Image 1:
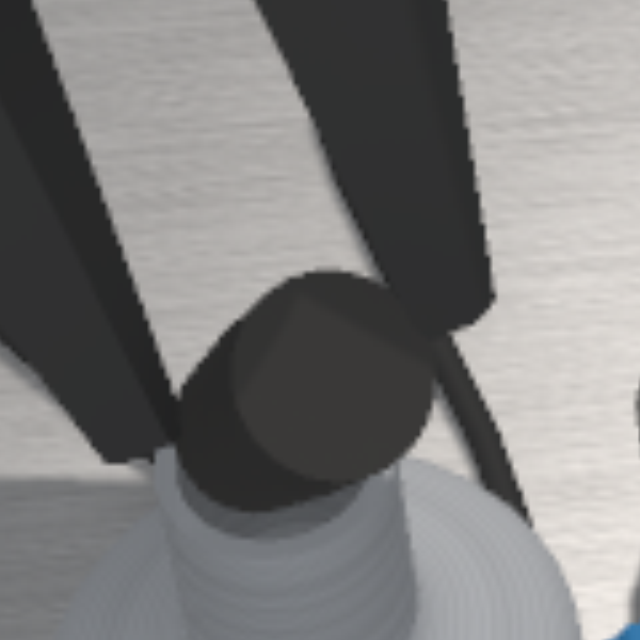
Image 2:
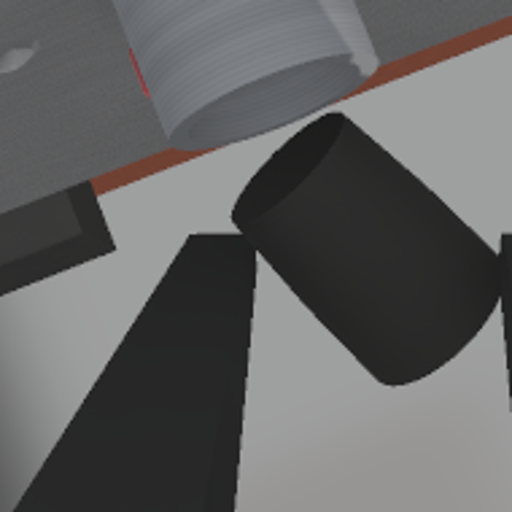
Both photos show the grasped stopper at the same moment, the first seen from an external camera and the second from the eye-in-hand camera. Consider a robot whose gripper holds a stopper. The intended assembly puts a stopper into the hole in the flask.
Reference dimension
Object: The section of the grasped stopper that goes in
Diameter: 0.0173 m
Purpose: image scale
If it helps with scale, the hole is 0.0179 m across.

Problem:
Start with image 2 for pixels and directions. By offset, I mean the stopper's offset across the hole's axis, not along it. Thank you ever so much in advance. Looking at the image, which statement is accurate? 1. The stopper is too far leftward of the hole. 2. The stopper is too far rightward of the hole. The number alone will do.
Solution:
1

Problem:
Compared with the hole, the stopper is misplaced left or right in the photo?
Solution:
Left

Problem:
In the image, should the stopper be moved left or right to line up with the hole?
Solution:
Right

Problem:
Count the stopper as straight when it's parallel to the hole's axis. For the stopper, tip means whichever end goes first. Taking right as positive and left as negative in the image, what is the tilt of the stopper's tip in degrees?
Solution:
-22°

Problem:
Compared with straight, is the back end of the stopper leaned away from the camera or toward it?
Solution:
Away from the camera

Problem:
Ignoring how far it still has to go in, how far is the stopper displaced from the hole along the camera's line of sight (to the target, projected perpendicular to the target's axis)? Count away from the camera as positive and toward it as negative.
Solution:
+0.9 mm
